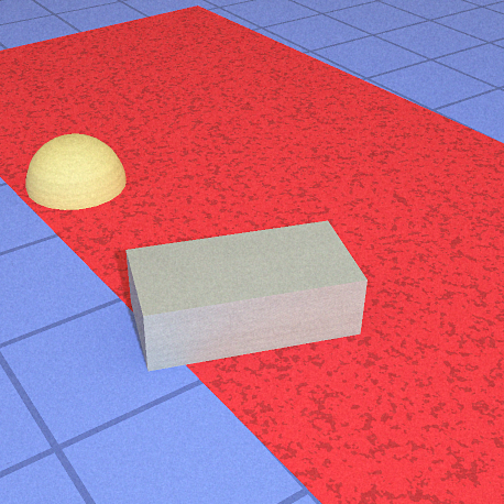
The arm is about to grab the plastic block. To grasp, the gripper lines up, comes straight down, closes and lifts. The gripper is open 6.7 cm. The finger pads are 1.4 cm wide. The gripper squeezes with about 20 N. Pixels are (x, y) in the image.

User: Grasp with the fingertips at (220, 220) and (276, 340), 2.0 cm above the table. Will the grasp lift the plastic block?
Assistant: Yes.
